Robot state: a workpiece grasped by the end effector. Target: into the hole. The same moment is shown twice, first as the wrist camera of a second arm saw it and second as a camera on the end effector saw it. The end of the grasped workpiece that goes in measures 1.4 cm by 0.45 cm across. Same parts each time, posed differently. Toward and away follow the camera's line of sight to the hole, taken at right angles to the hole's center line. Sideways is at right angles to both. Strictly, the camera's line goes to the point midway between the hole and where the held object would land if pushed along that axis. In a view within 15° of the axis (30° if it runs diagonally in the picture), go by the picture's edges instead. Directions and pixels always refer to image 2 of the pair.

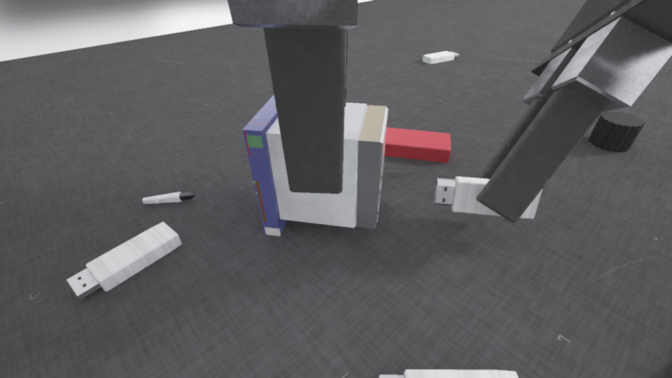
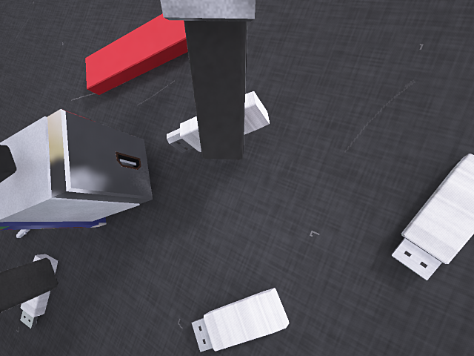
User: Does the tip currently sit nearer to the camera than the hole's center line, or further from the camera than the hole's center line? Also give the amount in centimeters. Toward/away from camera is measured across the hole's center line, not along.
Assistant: further, 0.3 cm
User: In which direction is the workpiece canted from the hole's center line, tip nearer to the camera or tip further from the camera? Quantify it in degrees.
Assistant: 0 degrees
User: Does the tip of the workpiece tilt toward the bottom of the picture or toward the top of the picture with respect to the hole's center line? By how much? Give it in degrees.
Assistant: 0 degrees
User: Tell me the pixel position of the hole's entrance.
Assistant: (129, 161)

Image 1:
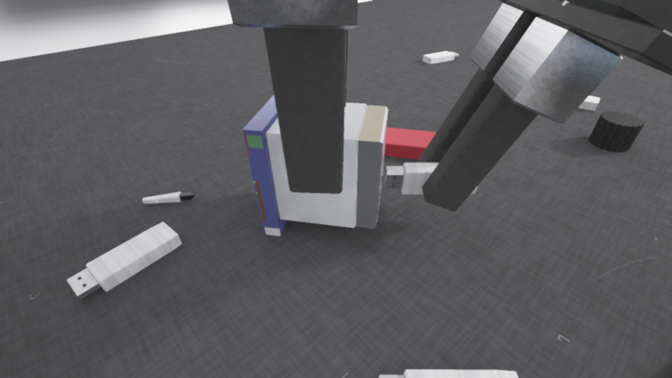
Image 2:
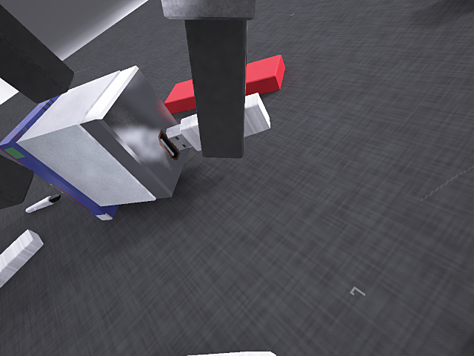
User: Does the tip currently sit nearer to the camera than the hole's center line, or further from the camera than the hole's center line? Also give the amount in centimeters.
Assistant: further, 0.3 cm
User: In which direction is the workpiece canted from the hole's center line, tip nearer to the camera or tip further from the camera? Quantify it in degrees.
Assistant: nearer, 6 degrees
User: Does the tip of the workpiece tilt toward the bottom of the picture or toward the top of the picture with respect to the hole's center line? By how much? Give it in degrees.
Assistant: down, 5 degrees
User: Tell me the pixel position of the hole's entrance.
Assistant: (168, 147)

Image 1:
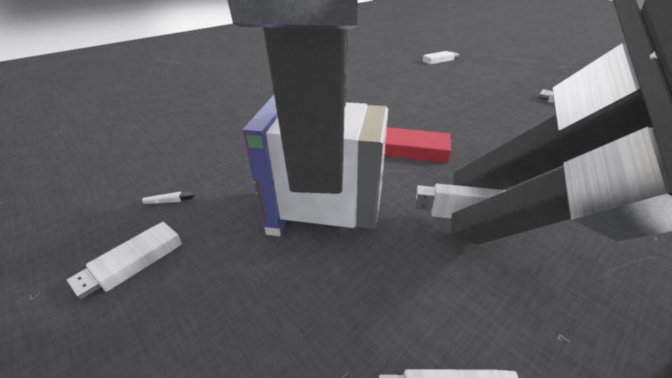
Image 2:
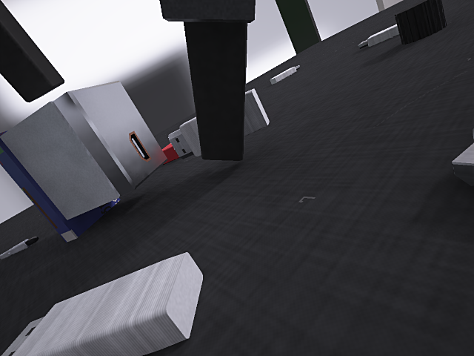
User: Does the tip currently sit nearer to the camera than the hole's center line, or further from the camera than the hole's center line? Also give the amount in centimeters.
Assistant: further, 0.1 cm
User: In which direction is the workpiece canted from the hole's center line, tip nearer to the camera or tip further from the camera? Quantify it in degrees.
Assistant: 0 degrees
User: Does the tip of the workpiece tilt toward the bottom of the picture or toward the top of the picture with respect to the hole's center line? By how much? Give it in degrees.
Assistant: 0 degrees
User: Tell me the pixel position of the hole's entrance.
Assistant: (139, 147)

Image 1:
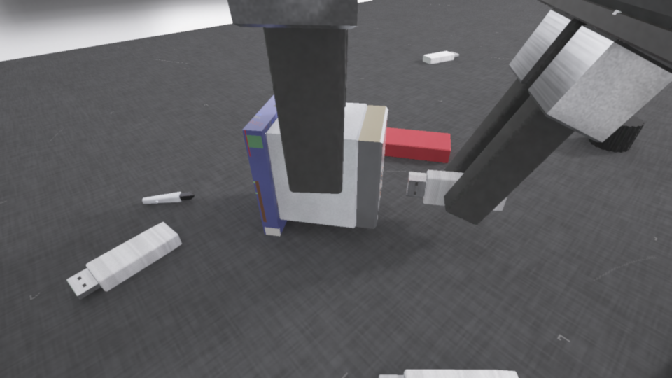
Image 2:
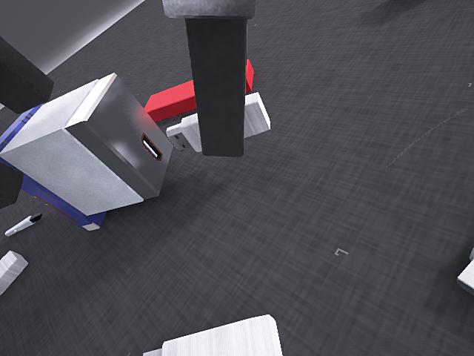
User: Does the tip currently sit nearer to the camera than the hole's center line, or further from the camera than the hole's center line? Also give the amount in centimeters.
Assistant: 0.0 cm
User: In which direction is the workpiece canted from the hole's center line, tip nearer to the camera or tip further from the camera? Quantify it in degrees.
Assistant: 0 degrees
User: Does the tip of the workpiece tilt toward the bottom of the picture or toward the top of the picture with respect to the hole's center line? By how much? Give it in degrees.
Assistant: 0 degrees
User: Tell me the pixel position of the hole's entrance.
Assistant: (151, 148)

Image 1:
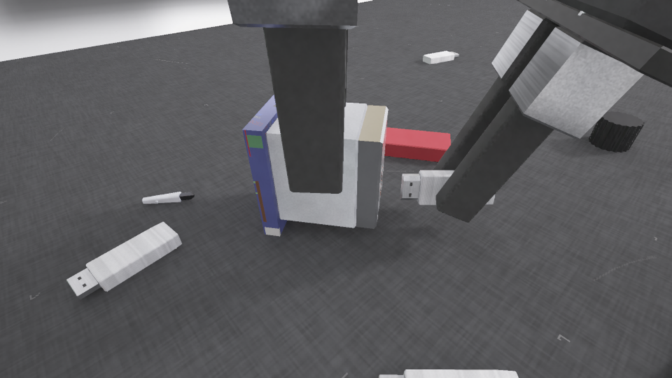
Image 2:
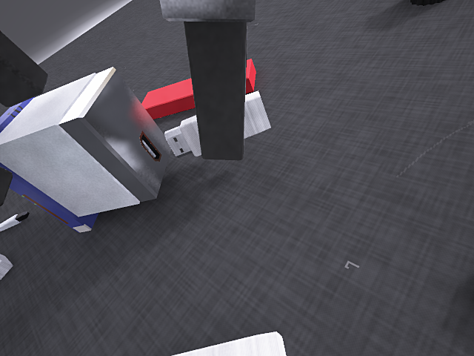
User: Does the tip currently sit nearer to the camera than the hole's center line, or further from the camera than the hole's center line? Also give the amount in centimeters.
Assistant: further, 0.1 cm
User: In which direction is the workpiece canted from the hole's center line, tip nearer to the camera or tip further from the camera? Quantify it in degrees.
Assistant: nearer, 9 degrees
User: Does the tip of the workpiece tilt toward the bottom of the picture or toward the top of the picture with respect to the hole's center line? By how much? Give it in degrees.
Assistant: down, 5 degrees
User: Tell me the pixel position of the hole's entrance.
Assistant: (150, 148)
